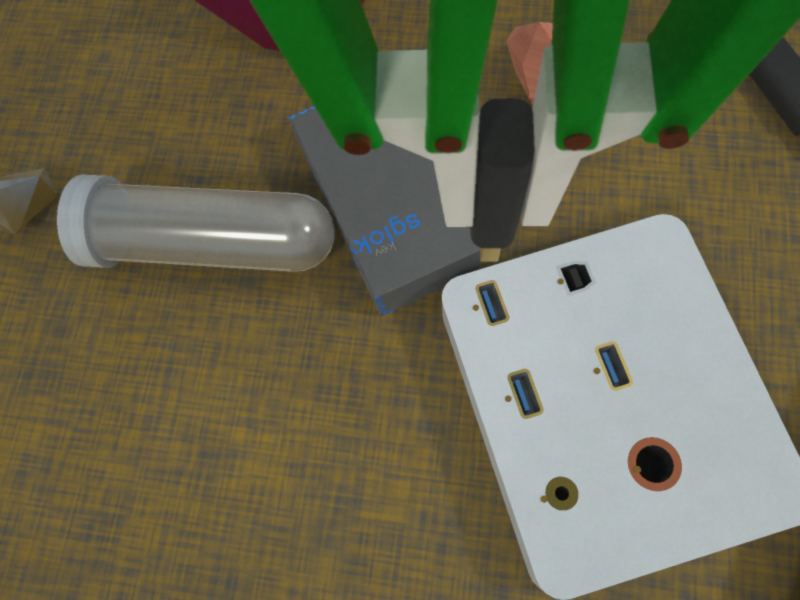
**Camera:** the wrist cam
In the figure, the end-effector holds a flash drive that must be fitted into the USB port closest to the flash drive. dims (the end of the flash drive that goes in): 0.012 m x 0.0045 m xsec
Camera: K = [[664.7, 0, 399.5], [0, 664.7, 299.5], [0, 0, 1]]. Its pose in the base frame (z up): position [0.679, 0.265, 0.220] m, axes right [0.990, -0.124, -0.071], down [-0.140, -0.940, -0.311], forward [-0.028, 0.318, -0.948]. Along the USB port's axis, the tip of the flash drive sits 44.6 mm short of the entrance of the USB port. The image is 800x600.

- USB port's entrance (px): (492, 302)
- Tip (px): (488, 239)
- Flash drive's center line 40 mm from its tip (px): (502, 159)
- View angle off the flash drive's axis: 24°
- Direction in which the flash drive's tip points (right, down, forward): [0.06, 0.31, 0.95]
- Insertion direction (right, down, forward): [0.07, 0.31, 0.95]
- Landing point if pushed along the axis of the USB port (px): (480, 295)
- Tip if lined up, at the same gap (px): (502, 248)
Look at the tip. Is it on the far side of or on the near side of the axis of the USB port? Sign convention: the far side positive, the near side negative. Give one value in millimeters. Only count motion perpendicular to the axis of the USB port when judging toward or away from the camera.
2
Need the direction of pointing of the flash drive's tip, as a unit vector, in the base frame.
[-0.01, 0.00, -1.00]
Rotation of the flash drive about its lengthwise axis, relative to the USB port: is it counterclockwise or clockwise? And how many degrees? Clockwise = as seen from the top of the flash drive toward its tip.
Clockwise, 18°
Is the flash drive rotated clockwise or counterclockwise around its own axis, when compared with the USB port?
Clockwise
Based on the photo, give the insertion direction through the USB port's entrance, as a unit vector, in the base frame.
[0.00, 0.00, -1.00]
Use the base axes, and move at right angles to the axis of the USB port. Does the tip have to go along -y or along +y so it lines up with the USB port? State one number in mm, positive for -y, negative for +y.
3
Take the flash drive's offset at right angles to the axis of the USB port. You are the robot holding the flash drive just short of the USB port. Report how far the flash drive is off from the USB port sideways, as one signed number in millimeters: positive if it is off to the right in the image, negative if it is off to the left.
-4 mm
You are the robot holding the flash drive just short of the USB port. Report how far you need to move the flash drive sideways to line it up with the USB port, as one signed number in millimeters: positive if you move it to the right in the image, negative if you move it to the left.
+4 mm
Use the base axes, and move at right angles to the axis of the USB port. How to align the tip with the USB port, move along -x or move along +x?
+x
